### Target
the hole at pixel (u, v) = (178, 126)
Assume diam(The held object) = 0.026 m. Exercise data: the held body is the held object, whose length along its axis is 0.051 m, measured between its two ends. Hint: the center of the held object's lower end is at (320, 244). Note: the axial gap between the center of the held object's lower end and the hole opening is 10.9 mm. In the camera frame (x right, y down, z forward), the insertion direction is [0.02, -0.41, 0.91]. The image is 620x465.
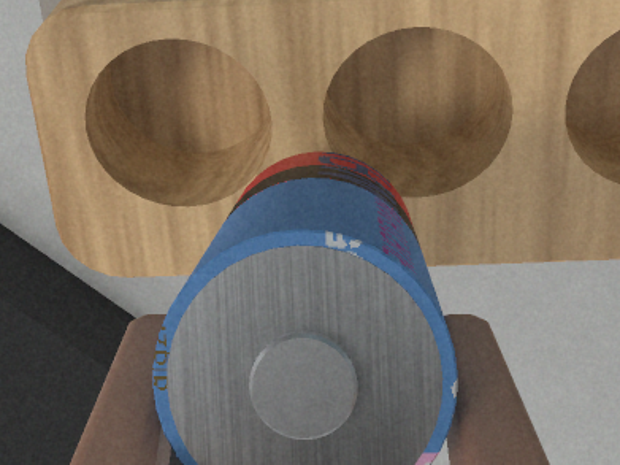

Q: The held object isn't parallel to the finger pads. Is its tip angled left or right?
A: Right
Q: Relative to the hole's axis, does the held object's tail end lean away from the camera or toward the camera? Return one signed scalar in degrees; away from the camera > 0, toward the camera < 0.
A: -20.1
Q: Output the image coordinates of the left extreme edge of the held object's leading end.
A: (228, 229)
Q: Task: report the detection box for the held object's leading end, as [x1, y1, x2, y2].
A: [228, 151, 413, 335]
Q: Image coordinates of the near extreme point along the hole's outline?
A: (188, 40)
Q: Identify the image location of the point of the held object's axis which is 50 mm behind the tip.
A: (303, 382)
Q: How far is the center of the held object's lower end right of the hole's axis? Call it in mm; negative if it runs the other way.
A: 22.4
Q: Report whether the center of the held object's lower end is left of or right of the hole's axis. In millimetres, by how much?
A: Right, 22.4 mm
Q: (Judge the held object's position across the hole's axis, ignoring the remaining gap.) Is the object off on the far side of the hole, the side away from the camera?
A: Yes
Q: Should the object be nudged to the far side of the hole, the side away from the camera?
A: No
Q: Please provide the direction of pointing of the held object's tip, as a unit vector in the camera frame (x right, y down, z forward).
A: [0.05, -0.06, 1.00]
